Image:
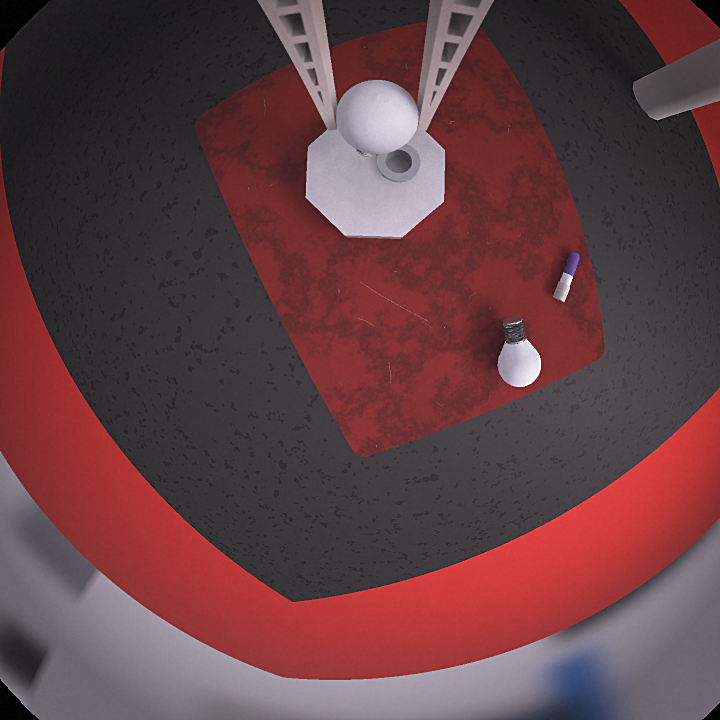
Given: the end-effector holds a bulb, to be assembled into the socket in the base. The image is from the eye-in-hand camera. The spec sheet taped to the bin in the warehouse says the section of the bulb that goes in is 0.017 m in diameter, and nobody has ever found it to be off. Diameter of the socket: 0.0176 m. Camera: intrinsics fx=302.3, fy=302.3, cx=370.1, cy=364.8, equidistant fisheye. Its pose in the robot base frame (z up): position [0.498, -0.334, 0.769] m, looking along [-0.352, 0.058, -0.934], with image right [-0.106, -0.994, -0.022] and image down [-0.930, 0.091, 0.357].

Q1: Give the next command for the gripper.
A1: Tilt the bulb's tail end 7.1° left, pivoting on its bottom. Shift the bulb 18.9 mm right. Then guide it straight in.
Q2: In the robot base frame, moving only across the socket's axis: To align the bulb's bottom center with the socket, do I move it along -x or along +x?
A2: -x
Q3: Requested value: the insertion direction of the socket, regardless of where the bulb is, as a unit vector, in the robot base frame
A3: [0.00, 0.00, -1.00]
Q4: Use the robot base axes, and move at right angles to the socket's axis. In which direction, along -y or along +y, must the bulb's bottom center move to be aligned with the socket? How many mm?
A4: 18.7 mm -y
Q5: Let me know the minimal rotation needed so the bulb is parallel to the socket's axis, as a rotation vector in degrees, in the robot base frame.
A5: [-7, 0, 0]
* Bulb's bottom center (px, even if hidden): (368, 144)
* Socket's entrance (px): (398, 161)
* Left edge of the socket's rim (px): (385, 160)
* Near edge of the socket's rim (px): (397, 173)
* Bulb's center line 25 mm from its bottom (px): (373, 128)
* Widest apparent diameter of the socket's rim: 27 px
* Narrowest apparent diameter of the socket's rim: 23 px
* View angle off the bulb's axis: 21.9°
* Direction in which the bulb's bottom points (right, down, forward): [-0.10, -0.35, 0.93]
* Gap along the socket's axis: 30.1 mm
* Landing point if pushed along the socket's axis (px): (370, 159)
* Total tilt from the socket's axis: 7.2°
